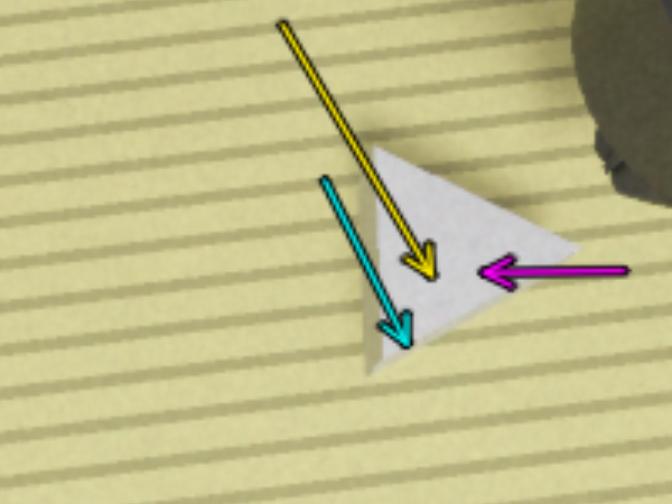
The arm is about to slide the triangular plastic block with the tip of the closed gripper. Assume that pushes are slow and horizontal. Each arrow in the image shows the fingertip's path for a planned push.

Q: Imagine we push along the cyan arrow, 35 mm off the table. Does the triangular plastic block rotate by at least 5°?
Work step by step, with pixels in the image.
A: The push goes from (324, 180) to (406, 343).
In the image, it goes mostly down.
The center of mass is at (433, 265). Projected to the push's height, it's at (443, 253).
The push's line passes left of the center of mass.
Pushing down, left of the center of mass, turns it counterclockwise.
Answer: Yes.
